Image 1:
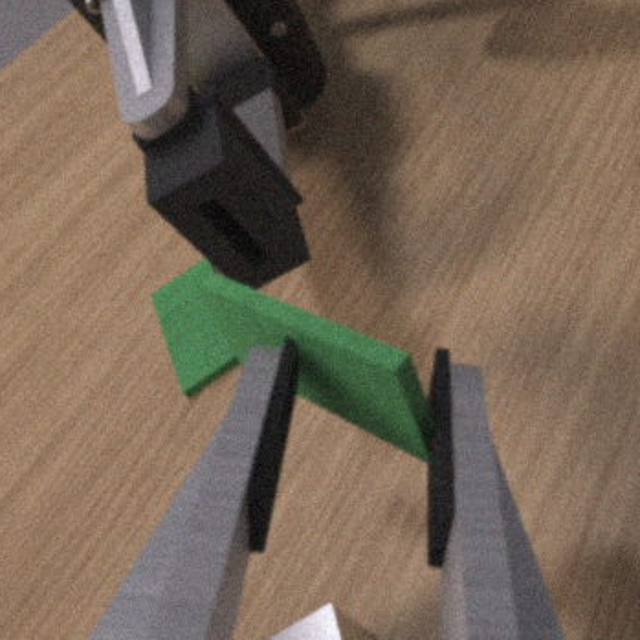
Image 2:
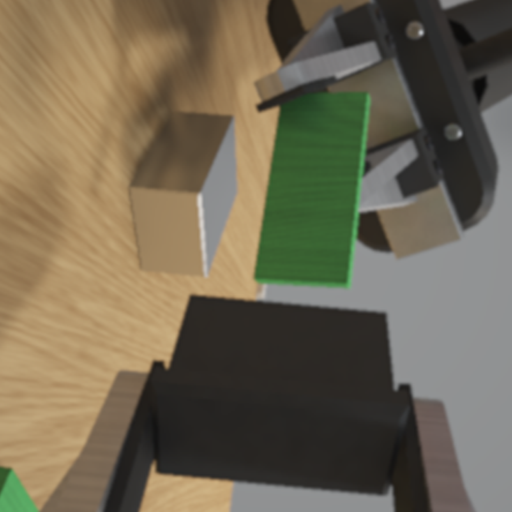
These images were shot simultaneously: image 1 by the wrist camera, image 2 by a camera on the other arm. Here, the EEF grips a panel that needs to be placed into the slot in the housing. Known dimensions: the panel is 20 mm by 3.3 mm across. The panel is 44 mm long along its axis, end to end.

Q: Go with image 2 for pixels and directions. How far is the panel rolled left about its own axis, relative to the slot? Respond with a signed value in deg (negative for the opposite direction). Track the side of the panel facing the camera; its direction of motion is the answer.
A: 15
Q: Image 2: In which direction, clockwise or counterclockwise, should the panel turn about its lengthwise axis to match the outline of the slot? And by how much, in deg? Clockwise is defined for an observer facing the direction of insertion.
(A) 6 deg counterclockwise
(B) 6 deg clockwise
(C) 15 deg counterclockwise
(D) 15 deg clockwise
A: C
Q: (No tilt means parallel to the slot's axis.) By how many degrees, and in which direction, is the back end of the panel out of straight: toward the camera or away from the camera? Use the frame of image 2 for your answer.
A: 38°, toward the camera
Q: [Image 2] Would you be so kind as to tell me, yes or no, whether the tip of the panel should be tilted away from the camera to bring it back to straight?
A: No
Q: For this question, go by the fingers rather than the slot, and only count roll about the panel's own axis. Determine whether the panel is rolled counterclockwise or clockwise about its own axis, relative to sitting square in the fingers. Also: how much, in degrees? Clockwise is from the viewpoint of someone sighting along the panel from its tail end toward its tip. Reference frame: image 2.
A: 32 deg counterclockwise
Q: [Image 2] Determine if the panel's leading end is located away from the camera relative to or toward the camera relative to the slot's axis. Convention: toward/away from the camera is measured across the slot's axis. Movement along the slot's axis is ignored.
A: away
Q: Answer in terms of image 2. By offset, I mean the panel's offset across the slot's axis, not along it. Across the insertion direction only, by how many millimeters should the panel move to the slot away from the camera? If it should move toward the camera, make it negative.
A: -3.7 mm
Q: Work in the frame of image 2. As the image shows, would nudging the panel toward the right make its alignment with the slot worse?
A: Yes
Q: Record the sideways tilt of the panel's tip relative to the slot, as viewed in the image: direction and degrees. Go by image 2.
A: Left, 3°
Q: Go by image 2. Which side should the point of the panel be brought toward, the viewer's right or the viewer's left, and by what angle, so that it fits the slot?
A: The viewer's right, 3°
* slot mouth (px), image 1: [235, 234]
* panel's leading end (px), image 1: [225, 320]
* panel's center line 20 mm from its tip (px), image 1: [301, 355]
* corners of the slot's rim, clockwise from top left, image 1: [195, 207], [214, 196], [272, 258], [254, 268]
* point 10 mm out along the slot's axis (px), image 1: [242, 270]
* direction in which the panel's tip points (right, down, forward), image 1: [-0.76, -0.18, 0.63]
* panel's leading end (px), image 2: [301, 284]
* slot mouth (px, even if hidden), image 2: [284, 338]
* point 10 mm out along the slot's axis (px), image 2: [288, 303]
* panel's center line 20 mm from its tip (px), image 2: [312, 194]
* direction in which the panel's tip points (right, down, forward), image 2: [-0.13, 0.93, -0.33]
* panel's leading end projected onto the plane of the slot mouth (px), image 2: [296, 355]
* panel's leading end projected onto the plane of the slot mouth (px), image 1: [213, 237]
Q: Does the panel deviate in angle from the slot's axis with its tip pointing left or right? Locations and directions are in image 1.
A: left
